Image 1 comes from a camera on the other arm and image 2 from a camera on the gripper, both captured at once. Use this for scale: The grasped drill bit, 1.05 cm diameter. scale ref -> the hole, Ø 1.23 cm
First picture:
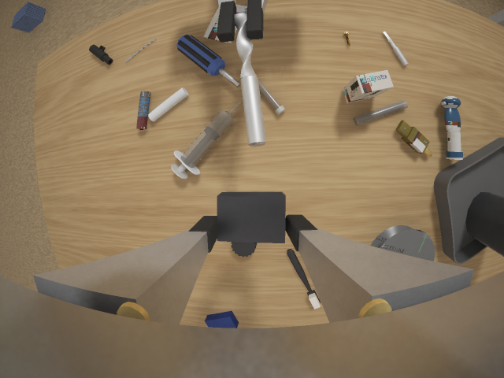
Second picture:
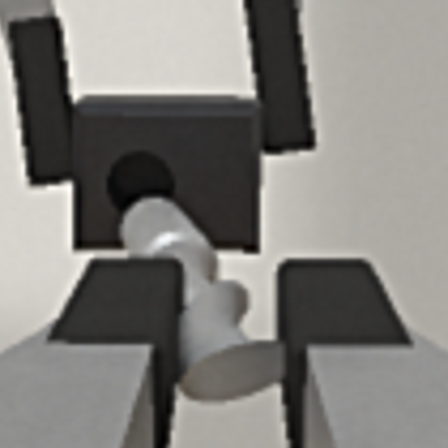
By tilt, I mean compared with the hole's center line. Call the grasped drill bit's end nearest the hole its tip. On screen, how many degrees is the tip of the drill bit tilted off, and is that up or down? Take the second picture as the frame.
2°, down

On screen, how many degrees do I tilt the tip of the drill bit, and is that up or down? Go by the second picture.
2°, up

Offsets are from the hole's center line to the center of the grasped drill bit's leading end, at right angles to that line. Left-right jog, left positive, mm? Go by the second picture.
3.5 mm

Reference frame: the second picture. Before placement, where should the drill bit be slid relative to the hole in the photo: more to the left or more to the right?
It should be slid more to the left.

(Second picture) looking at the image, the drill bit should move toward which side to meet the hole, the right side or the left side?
the left side

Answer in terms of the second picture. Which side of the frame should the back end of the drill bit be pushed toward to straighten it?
Left

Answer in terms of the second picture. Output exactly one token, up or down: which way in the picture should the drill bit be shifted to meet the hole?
up

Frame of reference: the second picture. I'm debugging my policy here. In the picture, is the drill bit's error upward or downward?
Downward
